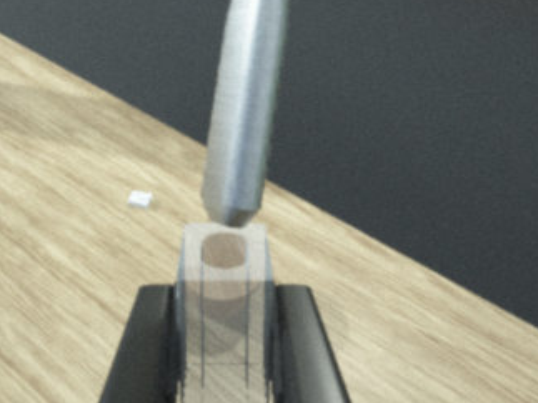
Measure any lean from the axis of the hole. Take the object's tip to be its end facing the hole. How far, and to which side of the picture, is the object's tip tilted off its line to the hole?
8.5° to the left
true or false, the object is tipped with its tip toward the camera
true
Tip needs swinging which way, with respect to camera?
Away from the camera.
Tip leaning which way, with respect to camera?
Toward the camera.
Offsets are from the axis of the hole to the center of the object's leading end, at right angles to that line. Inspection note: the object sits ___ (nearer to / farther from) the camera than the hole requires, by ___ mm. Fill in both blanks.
Nearer to, 9.4 mm
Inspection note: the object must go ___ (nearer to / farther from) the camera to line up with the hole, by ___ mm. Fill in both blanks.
Farther from, 9.4 mm
